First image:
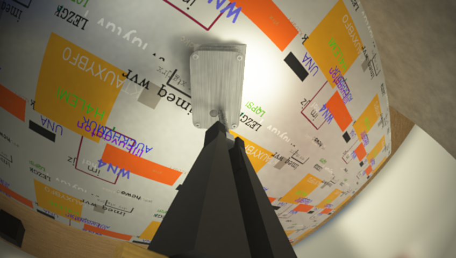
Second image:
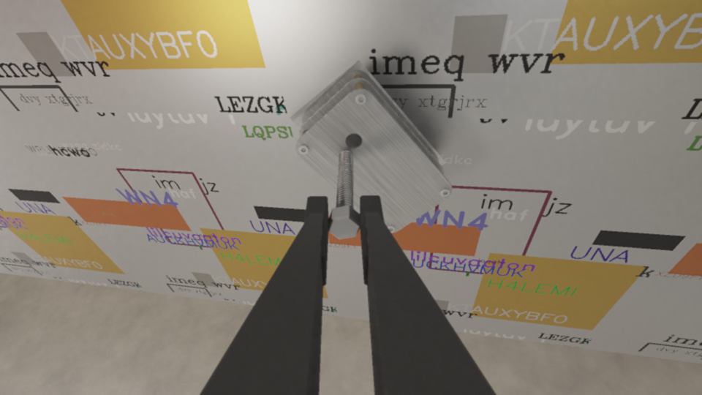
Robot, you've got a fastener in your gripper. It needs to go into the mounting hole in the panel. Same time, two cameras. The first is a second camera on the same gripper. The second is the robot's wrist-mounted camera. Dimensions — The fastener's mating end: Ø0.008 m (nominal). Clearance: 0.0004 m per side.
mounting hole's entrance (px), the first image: (213, 113)
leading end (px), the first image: (221, 111)
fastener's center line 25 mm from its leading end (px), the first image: (223, 124)
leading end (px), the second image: (346, 156)
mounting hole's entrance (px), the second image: (353, 141)
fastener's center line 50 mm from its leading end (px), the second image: (344, 220)
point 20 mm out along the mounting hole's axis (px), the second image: (355, 159)
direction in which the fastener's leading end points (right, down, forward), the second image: [0.00, -0.63, 0.78]
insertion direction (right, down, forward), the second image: [-0.03, -0.57, 0.82]
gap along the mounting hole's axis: 1.9 mm
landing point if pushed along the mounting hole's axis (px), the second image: (346, 154)
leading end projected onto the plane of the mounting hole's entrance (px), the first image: (221, 111)
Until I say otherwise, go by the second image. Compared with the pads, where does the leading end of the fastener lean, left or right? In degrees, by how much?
right, 2°
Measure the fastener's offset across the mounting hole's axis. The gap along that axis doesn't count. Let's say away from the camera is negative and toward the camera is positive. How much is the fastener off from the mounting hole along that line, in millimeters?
-7.6 mm
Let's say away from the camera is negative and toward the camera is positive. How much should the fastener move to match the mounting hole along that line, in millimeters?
+7.6 mm
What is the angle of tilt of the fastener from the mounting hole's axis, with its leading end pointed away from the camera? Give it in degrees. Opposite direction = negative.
-4
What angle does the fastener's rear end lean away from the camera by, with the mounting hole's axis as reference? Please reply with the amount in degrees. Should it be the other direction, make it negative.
4
